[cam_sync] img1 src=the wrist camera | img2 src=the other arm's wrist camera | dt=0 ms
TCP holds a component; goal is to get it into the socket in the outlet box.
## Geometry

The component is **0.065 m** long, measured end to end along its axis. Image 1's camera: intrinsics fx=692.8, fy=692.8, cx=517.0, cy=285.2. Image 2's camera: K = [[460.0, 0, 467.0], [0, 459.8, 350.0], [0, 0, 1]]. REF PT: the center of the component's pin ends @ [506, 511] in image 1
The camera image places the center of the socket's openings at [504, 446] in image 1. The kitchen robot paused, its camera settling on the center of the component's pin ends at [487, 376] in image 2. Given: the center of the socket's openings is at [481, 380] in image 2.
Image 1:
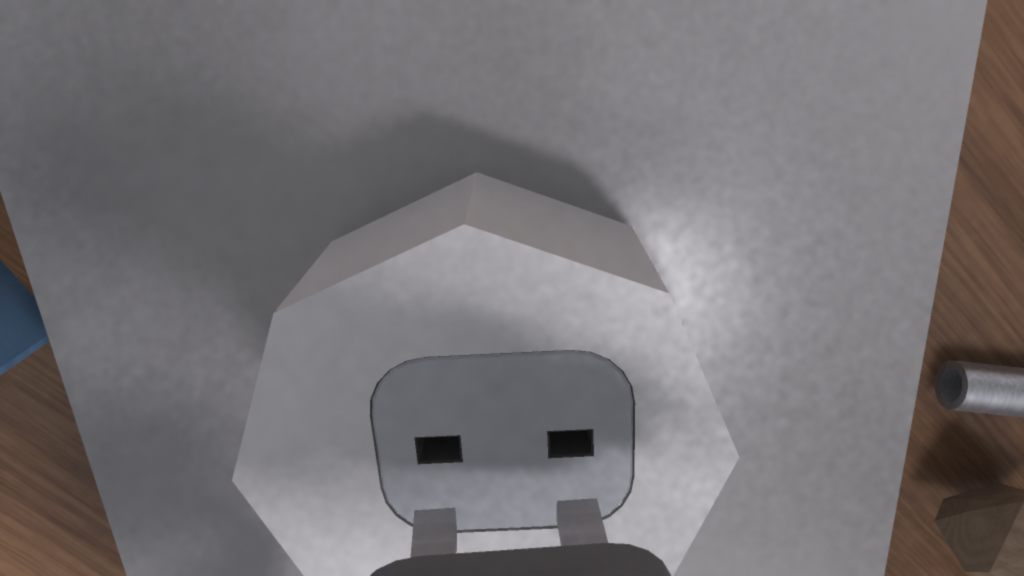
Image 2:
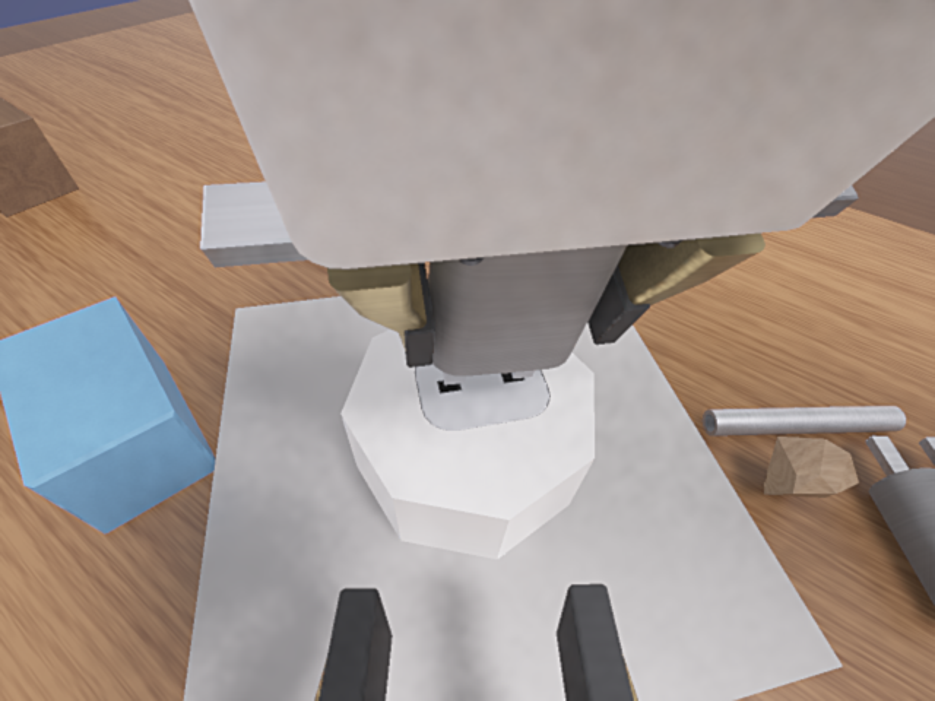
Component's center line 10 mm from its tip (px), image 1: [510, 561]
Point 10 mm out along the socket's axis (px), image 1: [503, 484]
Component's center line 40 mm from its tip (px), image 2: [513, 286]
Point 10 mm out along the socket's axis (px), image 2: [483, 362]
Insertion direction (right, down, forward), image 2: [-0.04, 0.64, 0.76]
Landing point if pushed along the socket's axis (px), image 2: [485, 393]
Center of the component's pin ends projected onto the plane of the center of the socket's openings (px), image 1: [507, 473]
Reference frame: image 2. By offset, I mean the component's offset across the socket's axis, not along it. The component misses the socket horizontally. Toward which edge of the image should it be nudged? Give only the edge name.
left
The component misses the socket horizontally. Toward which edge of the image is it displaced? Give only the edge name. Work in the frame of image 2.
right
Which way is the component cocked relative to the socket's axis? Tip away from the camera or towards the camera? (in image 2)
Away
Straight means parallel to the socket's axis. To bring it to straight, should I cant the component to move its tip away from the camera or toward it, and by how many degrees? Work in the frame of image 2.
Tip toward the camera, 2°
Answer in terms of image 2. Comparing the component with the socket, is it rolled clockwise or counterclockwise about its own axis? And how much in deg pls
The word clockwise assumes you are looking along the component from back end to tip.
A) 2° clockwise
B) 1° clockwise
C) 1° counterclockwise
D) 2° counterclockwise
A
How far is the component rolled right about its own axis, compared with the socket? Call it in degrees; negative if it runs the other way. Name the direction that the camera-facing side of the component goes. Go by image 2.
-2
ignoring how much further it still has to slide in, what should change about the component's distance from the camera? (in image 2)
make it farther
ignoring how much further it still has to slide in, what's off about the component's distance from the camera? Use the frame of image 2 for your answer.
it's too close
